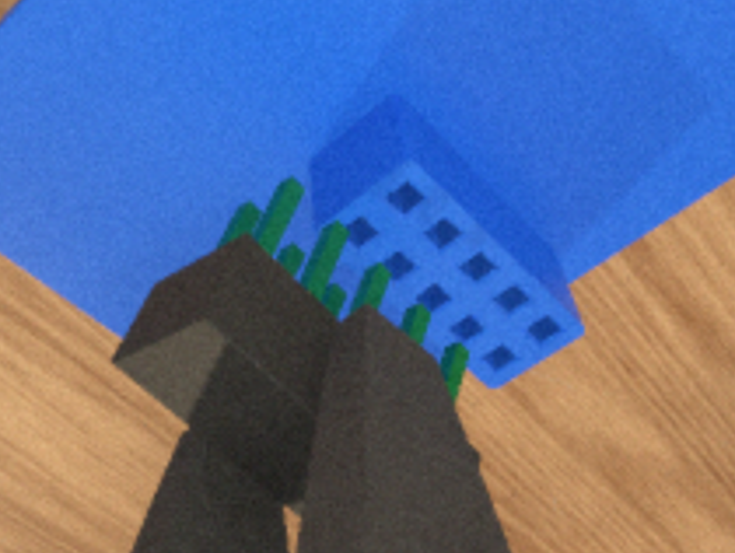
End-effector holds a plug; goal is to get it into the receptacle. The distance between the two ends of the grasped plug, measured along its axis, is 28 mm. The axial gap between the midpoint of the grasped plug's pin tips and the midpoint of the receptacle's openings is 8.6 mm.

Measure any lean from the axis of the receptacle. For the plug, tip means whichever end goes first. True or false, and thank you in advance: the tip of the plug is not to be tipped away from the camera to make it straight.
False
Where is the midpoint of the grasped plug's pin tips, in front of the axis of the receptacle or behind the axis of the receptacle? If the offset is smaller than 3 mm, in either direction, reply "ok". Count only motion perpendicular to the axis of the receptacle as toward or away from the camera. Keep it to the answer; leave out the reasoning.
In front
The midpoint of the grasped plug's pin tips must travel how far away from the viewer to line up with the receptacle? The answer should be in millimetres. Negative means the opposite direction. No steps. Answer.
+10.7
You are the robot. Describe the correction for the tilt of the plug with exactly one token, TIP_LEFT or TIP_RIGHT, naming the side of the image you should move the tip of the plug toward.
TIP_LEFT
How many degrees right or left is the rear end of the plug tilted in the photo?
21° left.
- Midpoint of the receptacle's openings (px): [455, 285]
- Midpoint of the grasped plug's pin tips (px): [356, 281]
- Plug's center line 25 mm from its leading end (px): [294, 435]
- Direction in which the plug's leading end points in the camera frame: [0.31, -0.70, 0.64]
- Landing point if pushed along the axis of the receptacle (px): [351, 241]
